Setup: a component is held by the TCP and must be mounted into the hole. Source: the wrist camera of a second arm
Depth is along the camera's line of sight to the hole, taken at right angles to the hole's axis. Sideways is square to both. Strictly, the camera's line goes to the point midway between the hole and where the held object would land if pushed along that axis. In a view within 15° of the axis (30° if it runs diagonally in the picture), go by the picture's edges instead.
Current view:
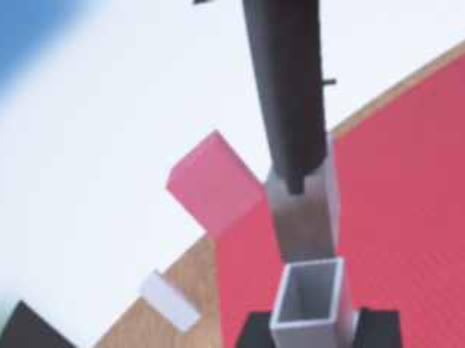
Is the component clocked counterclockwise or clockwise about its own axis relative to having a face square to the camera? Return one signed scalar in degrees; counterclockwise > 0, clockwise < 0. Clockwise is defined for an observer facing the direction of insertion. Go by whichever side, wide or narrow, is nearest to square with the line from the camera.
-10
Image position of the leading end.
(313, 236)
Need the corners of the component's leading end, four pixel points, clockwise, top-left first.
(294, 216), (339, 212), (335, 259), (284, 264)
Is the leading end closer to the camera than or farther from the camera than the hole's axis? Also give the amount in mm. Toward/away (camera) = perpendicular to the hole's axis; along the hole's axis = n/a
Farther, 2.6 mm
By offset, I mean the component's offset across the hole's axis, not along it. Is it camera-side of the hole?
No.
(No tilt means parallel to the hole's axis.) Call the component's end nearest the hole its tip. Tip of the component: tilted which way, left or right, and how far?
2° to the left
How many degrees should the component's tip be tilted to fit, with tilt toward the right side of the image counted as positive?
2°
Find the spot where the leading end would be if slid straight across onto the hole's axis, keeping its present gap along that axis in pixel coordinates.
(297, 247)
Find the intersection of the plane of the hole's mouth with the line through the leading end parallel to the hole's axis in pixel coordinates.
(322, 278)
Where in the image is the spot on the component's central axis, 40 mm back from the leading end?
(284, 26)
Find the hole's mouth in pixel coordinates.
(308, 290)
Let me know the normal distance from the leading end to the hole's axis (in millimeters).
4.2 mm
